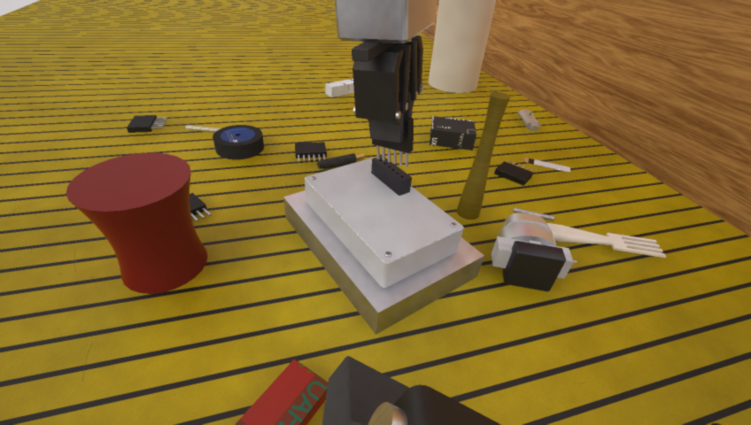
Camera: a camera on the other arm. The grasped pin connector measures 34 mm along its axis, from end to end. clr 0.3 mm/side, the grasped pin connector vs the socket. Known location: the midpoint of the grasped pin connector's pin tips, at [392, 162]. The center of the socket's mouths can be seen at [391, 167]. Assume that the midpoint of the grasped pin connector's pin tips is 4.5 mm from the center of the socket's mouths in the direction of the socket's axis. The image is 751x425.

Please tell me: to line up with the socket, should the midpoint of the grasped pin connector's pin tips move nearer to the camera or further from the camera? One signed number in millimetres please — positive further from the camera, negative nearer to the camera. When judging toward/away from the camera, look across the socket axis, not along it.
0
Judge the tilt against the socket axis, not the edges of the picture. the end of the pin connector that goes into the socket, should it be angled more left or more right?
left
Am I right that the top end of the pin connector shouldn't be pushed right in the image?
No
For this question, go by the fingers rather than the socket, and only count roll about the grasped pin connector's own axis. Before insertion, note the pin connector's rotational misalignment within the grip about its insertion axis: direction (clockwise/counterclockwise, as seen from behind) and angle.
Clockwise, 18°
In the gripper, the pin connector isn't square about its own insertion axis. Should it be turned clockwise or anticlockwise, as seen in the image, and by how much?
anticlockwise, 18°
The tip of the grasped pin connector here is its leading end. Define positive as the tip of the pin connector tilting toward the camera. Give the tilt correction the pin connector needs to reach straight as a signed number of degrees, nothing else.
-7
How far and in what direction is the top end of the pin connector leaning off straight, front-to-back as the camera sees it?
7° away from the camera
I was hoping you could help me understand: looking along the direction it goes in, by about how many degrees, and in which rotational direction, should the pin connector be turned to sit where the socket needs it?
16° clockwise
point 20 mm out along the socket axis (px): [394, 142]
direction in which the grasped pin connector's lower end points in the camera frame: [0.04, 0.86, 0.50]
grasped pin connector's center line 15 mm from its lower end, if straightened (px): [394, 143]
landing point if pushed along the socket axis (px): [391, 167]
